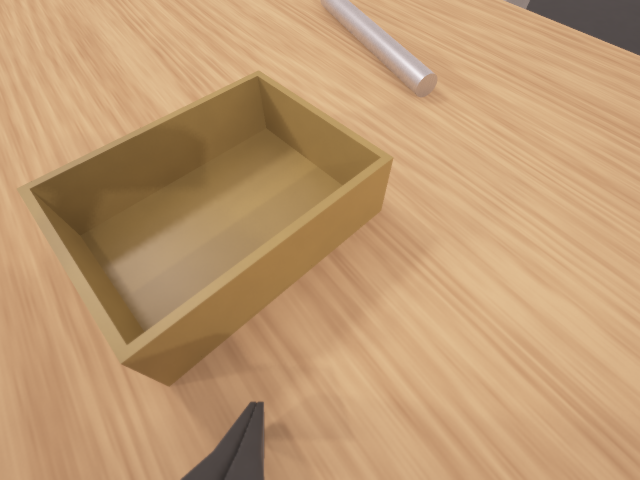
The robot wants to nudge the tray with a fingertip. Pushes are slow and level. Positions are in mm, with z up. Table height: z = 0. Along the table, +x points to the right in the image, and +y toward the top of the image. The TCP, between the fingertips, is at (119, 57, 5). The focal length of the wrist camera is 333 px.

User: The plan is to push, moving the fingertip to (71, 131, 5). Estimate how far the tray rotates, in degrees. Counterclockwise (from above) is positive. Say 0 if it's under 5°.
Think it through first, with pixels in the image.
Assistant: The push goes from (257, 420) to (175, 249).
In the image, it goes mostly up.
The center of mass is at (224, 208). Projected to the push's height, it's at (228, 219).
The push's line passes left of the center of mass.
Pushing up, left of the center of mass, turns it clockwise.
Answer: -26

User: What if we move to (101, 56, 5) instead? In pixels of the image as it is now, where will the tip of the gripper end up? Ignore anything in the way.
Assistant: (210, 422)

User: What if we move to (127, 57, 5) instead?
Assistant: (279, 420)

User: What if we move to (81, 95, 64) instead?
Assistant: (103, 246)
